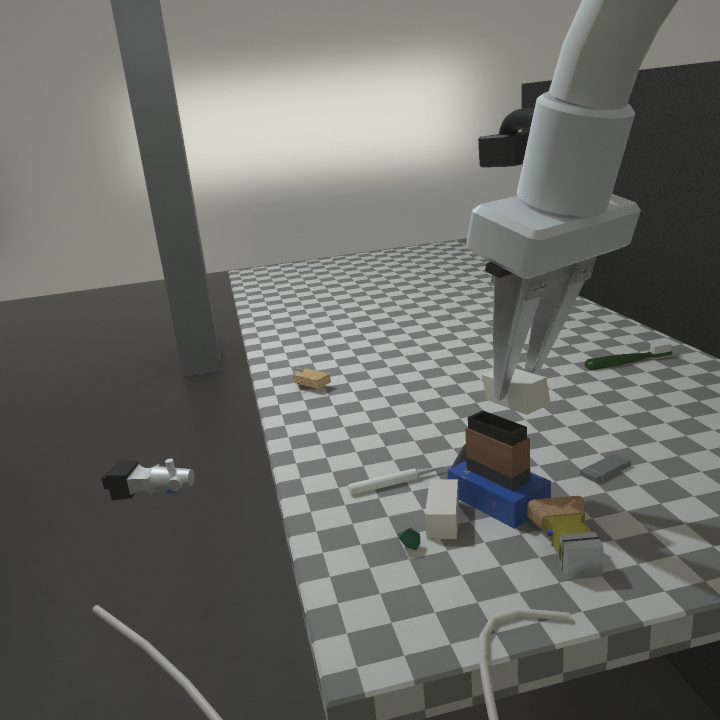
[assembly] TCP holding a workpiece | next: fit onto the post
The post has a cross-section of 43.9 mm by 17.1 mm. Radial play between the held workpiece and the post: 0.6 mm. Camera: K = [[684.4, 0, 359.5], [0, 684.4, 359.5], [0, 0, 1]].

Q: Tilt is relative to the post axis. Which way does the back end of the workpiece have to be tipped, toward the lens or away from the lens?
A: Toward the lens

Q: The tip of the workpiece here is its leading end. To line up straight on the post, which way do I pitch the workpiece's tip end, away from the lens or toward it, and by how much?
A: Away from the lens, 2°

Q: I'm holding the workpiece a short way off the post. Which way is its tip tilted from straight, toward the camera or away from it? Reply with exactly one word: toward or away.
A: toward

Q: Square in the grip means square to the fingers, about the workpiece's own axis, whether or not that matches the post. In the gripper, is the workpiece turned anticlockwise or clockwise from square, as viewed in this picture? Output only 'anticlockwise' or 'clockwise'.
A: clockwise

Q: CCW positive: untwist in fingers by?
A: +12°

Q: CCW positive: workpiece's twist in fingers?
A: -12°

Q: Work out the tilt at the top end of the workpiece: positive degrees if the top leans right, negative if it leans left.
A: -9°

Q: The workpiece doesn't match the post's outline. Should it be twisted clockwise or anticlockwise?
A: anticlockwise

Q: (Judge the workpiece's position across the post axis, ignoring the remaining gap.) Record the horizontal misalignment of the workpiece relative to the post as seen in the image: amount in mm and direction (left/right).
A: 15.8 mm right
